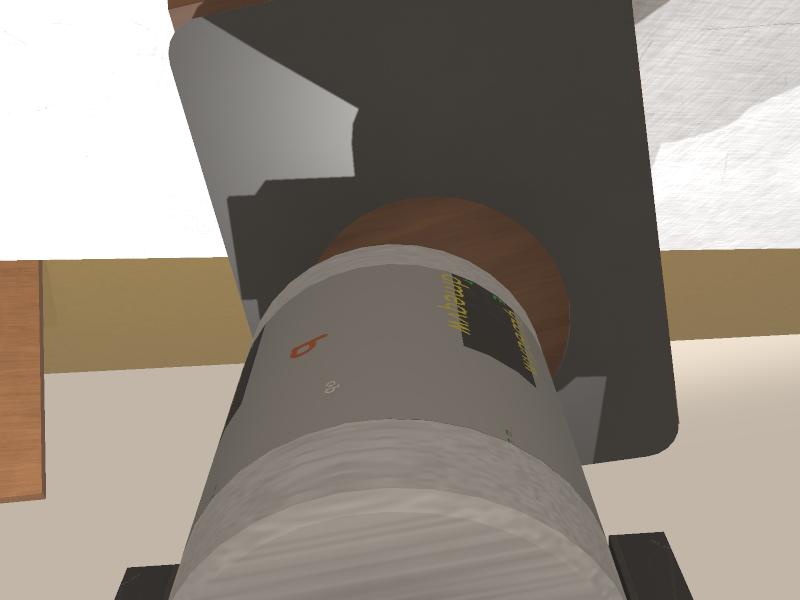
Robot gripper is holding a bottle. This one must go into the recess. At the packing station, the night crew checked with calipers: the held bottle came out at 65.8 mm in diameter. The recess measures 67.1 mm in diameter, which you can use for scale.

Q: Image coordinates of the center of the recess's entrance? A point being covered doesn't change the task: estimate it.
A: (435,325)
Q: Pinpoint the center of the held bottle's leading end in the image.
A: (395,379)
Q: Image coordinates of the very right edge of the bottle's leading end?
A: (530,392)
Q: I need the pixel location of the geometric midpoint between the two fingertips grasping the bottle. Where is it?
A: (397,589)
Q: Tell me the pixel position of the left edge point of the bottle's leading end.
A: (257,365)
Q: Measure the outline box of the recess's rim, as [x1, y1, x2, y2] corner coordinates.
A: [304, 196, 570, 441]
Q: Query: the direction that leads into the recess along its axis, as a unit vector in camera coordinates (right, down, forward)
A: [0.08, -0.39, 0.92]
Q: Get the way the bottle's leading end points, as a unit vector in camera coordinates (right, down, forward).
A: [-0.01, -0.41, 0.91]
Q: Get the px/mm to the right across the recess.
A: 4.0
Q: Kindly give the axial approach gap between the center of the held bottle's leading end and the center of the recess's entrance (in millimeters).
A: 27.0
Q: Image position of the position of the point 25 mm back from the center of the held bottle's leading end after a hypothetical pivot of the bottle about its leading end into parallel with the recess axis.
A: (385,437)
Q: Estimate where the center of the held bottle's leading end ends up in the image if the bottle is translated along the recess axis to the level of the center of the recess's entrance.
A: (404,330)
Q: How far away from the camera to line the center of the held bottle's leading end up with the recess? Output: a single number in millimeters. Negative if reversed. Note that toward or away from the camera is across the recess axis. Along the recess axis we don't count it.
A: -2.3
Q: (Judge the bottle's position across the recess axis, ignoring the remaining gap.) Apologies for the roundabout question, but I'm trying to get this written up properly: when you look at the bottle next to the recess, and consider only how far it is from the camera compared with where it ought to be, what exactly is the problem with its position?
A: It's too far from the camera
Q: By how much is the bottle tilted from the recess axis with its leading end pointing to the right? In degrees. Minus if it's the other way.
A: -5
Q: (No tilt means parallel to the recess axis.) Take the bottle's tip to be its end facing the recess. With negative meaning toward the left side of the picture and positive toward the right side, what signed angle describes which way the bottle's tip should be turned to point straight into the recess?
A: +5°
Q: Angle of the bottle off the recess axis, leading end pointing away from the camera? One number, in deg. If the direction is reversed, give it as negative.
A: -1
